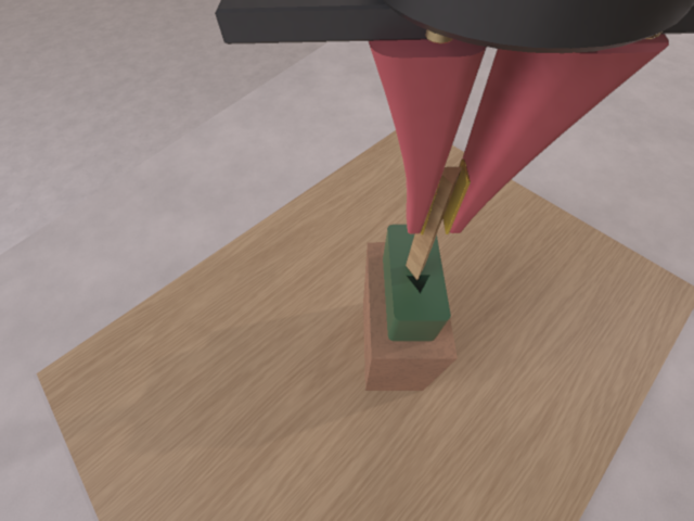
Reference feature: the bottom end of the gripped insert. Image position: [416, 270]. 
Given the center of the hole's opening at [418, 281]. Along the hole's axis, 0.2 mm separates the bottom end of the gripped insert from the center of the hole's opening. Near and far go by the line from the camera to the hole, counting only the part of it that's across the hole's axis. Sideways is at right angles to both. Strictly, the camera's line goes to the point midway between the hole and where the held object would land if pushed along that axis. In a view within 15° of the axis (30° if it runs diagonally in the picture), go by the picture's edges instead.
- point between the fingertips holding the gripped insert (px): [432, 224]
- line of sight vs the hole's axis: 30°
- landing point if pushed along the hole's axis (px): [415, 270]
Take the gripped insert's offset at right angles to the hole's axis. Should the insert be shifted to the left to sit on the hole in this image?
No
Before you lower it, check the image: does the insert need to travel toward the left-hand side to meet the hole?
No
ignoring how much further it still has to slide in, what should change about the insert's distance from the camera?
make it closer
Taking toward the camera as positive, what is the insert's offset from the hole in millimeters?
-5 mm
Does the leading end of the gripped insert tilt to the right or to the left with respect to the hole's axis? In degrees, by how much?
0°
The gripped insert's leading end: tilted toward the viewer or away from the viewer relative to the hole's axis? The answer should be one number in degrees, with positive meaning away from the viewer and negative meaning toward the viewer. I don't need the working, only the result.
-1
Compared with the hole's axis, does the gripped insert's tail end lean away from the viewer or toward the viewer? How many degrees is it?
away, 1°
